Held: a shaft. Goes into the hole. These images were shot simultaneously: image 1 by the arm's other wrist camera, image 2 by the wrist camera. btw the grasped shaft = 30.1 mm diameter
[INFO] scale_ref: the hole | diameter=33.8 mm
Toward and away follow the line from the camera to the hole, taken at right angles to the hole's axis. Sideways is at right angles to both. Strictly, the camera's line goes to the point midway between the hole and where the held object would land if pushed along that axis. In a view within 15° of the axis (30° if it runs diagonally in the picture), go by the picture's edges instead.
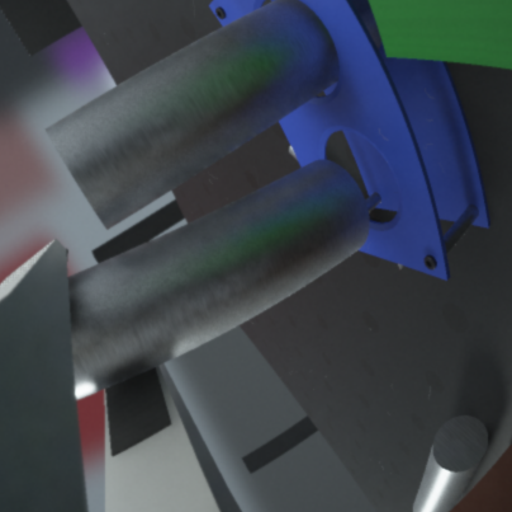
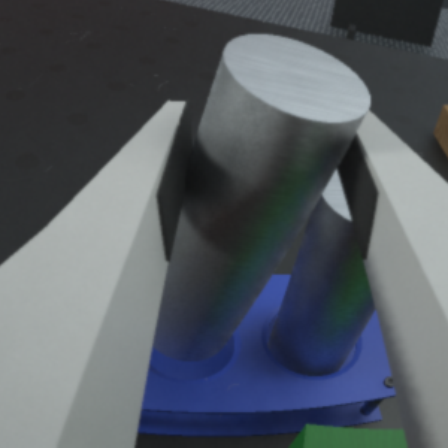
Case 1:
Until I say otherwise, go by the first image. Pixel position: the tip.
(333, 206)
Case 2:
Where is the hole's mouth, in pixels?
(358, 180)
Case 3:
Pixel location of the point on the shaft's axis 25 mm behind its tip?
(272, 242)
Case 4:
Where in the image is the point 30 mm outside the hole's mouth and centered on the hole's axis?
(291, 232)
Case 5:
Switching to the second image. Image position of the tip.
(185, 322)
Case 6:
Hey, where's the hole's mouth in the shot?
(187, 338)
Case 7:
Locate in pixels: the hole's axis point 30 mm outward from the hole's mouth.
(191, 292)
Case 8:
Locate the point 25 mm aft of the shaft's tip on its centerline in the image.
(202, 286)
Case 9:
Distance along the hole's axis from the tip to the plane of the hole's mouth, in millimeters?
13.5 mm
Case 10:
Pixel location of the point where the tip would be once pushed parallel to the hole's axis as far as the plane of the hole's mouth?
(183, 340)
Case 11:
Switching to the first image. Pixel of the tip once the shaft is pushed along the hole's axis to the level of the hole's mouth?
(361, 183)
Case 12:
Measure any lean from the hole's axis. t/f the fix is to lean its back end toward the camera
false
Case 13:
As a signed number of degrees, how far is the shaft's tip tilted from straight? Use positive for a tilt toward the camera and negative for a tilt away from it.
-9°
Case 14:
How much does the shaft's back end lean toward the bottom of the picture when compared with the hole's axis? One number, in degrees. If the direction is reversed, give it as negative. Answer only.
-6
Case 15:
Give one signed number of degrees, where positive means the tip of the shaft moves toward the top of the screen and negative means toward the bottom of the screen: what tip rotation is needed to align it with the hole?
6
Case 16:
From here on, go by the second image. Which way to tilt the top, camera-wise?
Away from the camera.
